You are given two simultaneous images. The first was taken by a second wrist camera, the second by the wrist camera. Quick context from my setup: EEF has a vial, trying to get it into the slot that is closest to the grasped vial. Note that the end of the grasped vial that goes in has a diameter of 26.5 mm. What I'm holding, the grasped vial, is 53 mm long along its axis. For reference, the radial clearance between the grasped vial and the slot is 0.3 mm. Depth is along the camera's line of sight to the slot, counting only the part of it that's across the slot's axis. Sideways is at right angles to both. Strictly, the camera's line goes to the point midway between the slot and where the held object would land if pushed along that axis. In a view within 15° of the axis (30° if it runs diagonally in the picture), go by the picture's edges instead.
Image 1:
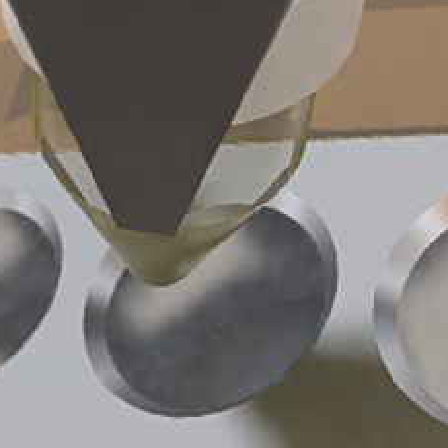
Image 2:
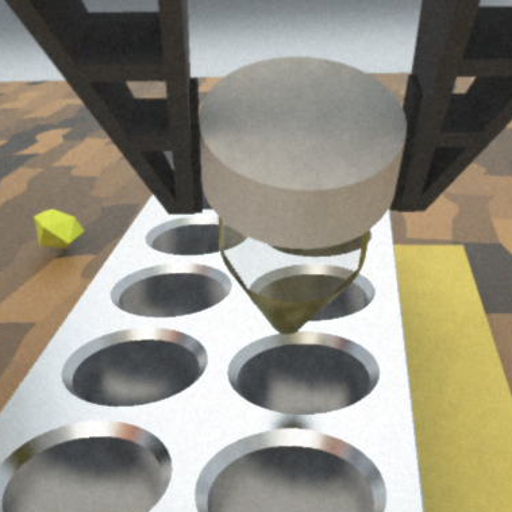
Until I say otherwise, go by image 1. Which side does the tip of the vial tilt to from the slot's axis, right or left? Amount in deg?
23 degrees left
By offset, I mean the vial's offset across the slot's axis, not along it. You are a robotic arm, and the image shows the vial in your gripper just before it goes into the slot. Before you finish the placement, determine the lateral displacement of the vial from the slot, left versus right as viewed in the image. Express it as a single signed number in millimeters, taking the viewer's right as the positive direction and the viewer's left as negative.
-2.4 mm
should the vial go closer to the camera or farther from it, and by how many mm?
farther from the camera, 1.8 mm
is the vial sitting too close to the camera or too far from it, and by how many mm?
too close to the camera, 1.8 mm
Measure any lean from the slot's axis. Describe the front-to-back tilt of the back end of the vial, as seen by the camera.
Leaning toward the camera
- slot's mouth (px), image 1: (206, 291)
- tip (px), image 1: (158, 261)
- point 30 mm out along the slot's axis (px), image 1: (93, 132)
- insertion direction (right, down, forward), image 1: [0.45, 0.66, 0.60]
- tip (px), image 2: (286, 320)
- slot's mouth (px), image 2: (302, 369)
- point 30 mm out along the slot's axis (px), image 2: (298, 233)
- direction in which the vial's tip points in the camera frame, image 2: [0.01, 0.72, 0.69]
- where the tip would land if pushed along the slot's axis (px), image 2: (288, 367)
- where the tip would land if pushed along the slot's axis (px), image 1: (196, 314)
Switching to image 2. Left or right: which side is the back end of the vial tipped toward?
Right
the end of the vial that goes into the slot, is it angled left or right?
left
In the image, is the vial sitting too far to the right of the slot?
No
